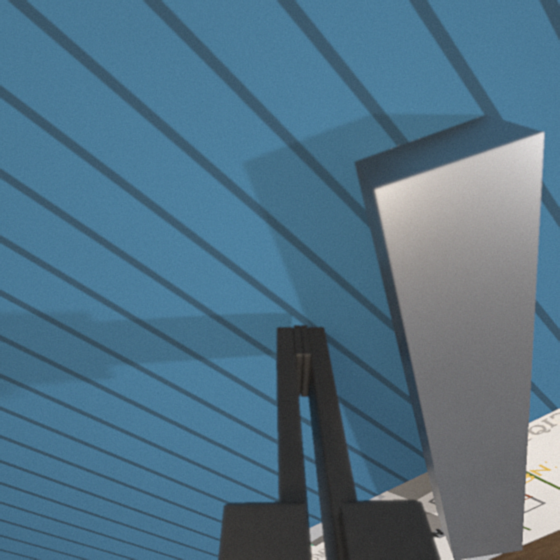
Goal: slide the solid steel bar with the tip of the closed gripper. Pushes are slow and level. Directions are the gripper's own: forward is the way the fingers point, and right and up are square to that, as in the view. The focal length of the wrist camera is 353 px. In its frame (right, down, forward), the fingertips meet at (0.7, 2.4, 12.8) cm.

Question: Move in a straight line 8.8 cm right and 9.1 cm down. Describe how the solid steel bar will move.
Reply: It slides, and turns counterclockwise by about 10° (seen from above).

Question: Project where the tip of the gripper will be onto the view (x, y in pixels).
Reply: (464, 476)

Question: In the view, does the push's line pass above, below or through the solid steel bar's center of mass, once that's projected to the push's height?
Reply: Below it

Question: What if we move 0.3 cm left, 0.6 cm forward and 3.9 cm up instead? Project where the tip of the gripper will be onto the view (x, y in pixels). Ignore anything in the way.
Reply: (292, 240)
